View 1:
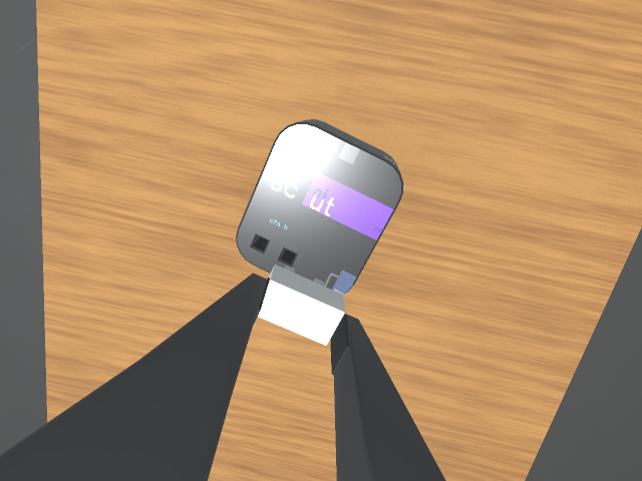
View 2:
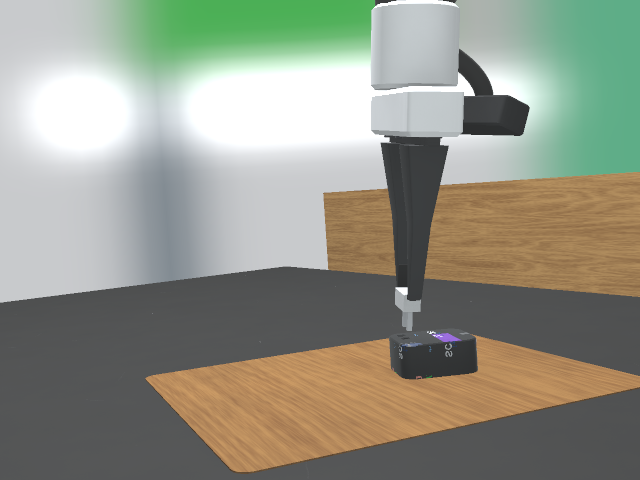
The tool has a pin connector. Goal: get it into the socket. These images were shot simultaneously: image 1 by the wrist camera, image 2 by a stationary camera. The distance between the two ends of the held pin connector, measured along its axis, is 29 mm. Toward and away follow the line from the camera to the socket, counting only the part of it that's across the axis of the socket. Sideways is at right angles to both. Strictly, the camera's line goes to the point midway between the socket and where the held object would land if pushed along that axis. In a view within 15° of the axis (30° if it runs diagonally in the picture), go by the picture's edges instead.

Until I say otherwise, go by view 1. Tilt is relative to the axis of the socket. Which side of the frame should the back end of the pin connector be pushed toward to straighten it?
Left
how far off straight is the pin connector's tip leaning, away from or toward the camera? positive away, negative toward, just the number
+3°
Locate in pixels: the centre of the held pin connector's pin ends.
[303, 277]
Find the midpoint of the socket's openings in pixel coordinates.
[273, 250]
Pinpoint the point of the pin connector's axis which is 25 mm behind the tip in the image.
[299, 308]
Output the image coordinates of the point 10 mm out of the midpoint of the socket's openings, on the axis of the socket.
[267, 259]
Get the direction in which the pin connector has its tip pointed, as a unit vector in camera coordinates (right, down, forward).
[0.00, -0.30, 0.95]
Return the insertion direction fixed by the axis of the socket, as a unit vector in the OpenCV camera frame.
[0.12, -0.31, 0.94]
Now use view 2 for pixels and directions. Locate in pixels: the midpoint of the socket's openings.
[403, 336]
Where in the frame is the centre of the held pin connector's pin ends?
[407, 328]
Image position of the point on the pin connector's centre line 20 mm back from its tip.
[407, 302]
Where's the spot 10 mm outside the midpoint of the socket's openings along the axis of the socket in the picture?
[402, 324]
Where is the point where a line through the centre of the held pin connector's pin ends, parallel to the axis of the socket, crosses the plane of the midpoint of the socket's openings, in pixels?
[407, 340]
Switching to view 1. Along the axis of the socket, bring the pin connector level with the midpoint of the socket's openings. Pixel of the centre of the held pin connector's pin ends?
[306, 268]
